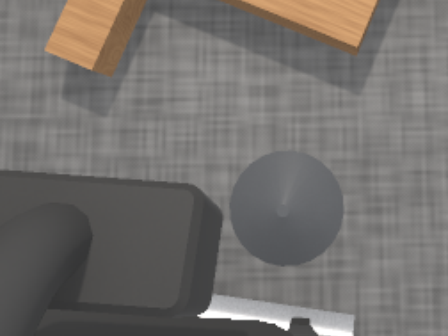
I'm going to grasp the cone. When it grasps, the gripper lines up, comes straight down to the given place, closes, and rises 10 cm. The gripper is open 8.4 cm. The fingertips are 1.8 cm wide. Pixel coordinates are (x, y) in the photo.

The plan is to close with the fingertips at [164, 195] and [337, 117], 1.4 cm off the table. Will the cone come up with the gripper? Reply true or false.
false
